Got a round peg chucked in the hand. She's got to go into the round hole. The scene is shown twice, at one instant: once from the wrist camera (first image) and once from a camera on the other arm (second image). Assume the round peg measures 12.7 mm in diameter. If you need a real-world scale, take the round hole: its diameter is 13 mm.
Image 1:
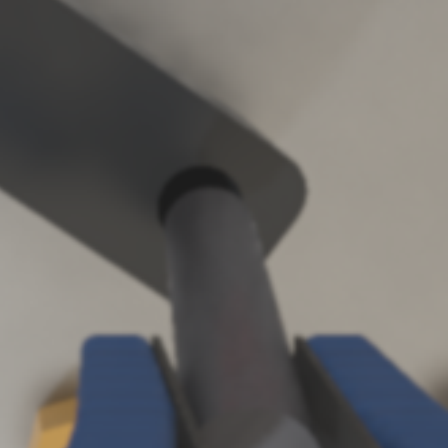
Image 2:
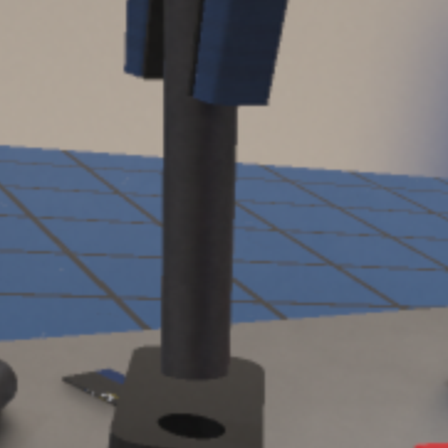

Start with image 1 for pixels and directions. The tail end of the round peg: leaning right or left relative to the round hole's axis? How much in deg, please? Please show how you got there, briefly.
Tip at [209, 230]
50 mm back along its center line: [237, 384]
If it were straight, that would be at [300, 360]
The difference has a component of 60.7 px left
At about 9.53 px/mm, that's 60.7 / 9.53 = 6.4 mm
Its tail end leans asin(6.4 / 50) = 7° that way, so its tip points right
Answer: left, 7 degrees
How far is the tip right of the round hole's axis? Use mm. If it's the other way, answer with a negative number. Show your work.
Tip at [209, 230], round hole at [200, 207]
Gap along the axis ≈ 10.5 mm
Pushed straight in, it lands at [196, 211]
Its miss has a component of 3.6 px left
Scale that way ≈ 6.66 px/mm
Offset = 3.6 / 6.66 = 0.5 mm
Answer: -0.5
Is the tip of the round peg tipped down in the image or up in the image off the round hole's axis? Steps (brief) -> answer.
Tip at [209, 230]
50 mm back along its center line: [237, 384]
If it were straight, that would be at [300, 360]
The difference has a component of 25.1 px down in the image
At about 8.98 px/mm, that's 25.1 / 8.98 = 2.8 mm
Its tail end leans asin(2.8 / 50) = 3° that way, so its tip points up in the image
Answer: up
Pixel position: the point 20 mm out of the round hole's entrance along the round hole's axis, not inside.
[227, 244]
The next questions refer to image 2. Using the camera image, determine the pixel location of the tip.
[194, 371]
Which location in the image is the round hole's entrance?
[191, 425]
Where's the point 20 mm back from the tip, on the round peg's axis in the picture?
[197, 260]
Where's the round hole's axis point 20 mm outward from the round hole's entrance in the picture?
[206, 321]
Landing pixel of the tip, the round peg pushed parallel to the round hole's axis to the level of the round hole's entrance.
[187, 425]
